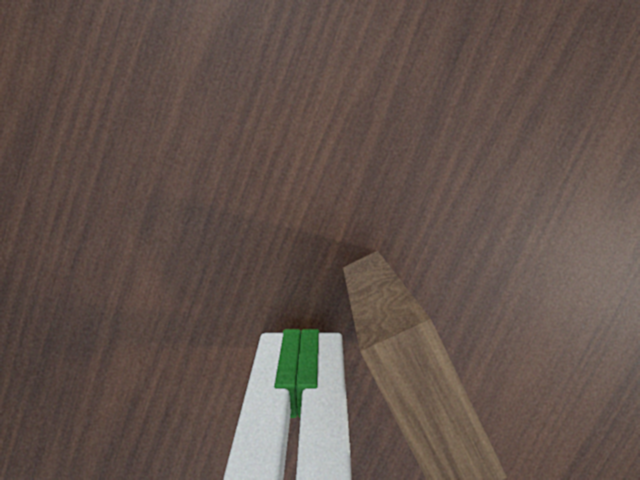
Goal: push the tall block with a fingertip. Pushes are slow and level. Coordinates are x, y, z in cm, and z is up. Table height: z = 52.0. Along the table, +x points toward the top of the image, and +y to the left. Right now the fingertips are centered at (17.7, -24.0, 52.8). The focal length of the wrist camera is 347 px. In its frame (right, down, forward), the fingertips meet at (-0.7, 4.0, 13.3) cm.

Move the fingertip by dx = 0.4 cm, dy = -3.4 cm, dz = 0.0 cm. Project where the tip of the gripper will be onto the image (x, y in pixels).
(390, 333)

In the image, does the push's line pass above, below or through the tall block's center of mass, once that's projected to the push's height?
Below it

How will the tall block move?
It slides, and turns counterclockwise by about 45° (seen from above).
